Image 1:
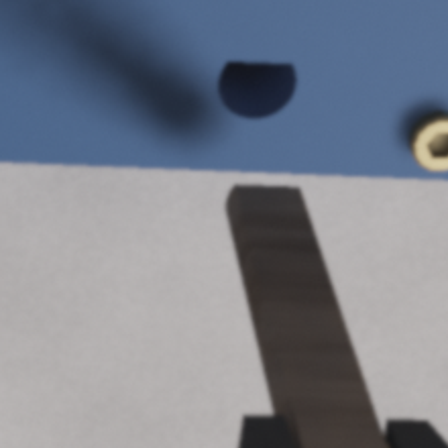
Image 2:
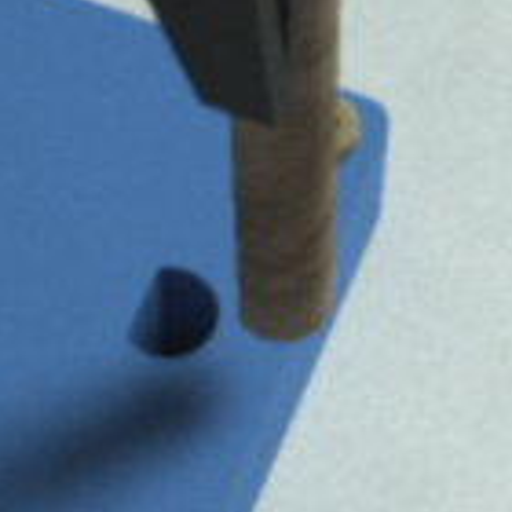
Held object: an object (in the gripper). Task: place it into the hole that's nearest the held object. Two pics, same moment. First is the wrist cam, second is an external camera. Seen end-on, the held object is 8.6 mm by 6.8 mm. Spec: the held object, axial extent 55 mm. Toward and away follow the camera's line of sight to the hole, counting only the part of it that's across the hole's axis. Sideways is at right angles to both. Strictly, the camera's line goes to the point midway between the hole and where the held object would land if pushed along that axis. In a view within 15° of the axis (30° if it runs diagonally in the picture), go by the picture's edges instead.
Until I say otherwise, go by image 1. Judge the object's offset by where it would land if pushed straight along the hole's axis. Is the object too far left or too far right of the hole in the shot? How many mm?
Left, 3 mm

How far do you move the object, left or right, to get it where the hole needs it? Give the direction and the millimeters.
3 mm right

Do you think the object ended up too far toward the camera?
No

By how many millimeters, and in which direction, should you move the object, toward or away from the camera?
10 mm toward the camera

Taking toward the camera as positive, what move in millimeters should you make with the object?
10 mm
